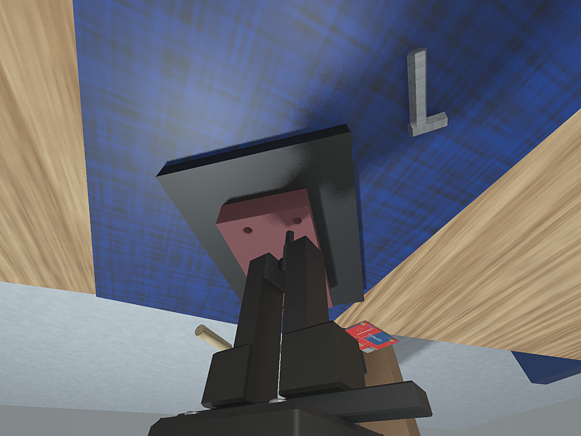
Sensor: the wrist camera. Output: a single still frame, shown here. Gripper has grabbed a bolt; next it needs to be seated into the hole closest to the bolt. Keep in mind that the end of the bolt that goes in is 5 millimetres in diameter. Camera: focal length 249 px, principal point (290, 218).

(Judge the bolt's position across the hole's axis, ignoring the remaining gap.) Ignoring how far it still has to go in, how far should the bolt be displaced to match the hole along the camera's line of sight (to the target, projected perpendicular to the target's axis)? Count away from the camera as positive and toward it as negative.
+1.5 mm
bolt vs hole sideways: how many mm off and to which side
4.7 mm, left
